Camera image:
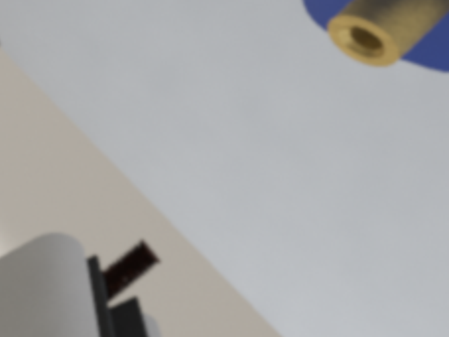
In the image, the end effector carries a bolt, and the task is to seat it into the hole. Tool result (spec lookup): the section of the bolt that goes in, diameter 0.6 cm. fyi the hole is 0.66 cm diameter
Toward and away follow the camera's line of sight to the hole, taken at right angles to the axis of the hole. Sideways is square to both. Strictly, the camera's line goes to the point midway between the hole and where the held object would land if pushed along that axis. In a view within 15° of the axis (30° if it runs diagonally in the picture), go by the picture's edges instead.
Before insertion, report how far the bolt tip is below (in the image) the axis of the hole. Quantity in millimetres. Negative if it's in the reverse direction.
+1.2

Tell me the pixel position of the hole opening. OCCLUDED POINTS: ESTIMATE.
(361, 42)

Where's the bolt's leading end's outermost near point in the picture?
(150, 250)

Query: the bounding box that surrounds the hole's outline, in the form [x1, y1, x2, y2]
[345, 29, 378, 53]

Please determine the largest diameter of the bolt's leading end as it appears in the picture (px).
31 px

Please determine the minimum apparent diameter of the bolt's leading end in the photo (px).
2 px

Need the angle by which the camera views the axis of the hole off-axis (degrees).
58°

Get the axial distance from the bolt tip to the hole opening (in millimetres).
60.5 mm

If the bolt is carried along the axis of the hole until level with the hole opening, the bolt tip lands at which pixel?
(368, 44)

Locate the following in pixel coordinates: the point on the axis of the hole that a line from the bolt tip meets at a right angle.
(147, 245)
